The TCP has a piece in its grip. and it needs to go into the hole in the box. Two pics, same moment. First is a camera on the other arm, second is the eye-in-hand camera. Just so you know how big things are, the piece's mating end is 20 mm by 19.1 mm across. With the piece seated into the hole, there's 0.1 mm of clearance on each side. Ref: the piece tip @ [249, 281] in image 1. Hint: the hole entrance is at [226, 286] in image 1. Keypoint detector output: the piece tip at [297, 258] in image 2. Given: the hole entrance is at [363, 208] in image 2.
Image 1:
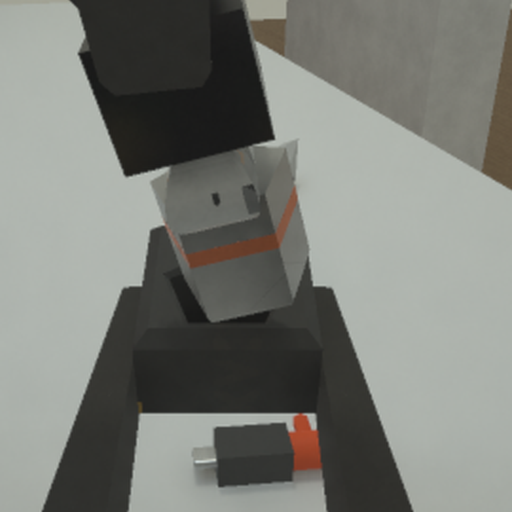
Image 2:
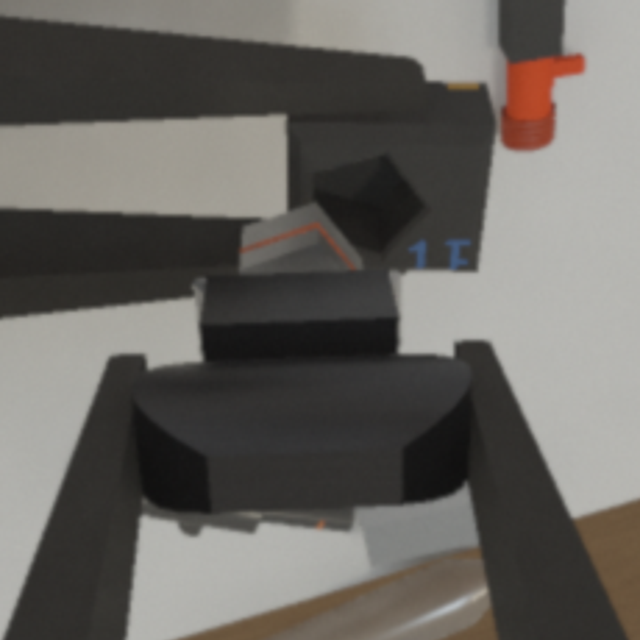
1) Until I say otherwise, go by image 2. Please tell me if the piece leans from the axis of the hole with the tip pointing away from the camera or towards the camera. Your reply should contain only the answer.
away
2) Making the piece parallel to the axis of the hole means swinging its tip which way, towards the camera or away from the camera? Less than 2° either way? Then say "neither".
towards
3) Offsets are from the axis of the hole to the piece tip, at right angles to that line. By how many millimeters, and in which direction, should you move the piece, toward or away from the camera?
3.3 mm toward the camera
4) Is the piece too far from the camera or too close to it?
Too far from the camera, by 3.3 mm.
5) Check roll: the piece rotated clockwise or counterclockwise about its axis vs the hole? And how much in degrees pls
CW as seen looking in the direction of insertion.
counterclockwise, 2°
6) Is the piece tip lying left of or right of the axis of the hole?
left
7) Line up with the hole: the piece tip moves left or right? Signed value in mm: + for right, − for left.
+11.1
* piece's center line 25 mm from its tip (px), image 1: [204, 133]
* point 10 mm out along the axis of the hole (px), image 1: [226, 238]
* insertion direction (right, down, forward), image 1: [0.00, 0.80, 0.60]
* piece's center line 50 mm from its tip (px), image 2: [303, 412]
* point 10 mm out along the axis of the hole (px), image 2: [364, 243]
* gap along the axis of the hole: 9.8 mm
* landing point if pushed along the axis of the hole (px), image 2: [298, 223]
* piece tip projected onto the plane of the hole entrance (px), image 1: [248, 329]
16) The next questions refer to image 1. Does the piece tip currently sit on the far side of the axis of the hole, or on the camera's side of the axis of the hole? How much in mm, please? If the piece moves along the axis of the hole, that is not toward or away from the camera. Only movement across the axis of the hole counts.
camera's side, 11.0 mm
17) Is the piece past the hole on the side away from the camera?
No
